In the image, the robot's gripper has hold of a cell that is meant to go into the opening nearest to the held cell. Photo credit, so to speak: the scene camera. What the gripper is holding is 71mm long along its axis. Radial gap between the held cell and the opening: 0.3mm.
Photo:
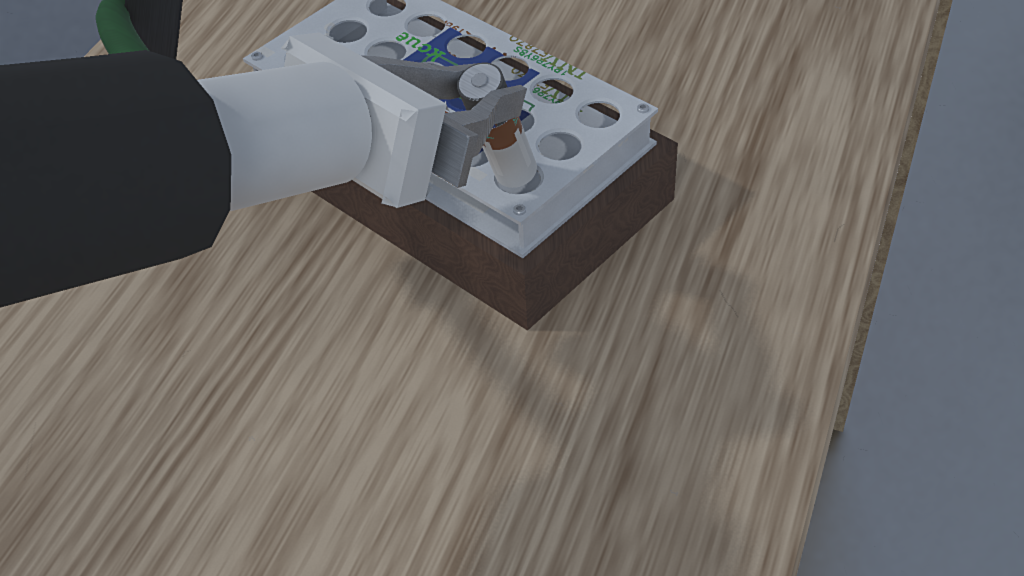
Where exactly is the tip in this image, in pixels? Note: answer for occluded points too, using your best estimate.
(516, 170)

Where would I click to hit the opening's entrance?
(518, 177)

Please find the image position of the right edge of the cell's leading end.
(537, 166)

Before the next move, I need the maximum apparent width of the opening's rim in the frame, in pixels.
44 px

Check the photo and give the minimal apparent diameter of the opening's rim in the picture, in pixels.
30 px

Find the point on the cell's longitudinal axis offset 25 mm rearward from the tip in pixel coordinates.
(503, 140)

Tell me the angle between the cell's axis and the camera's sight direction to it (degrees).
37°

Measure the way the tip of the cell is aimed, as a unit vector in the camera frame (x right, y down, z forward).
[0.24, 0.48, 0.84]

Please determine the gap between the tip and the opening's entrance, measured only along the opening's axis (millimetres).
4.0 mm

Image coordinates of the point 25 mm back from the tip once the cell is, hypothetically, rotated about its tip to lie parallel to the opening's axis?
(513, 130)

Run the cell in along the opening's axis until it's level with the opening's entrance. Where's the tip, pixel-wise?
(516, 176)

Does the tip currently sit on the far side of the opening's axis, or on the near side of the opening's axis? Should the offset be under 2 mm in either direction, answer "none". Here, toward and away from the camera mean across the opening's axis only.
none

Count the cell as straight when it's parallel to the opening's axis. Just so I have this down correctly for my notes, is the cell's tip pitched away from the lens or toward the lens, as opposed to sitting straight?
Away

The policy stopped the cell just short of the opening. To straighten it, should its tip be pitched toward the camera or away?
Its tip should be pitched toward the camera.

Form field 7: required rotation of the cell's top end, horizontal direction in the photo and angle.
Right, 11°
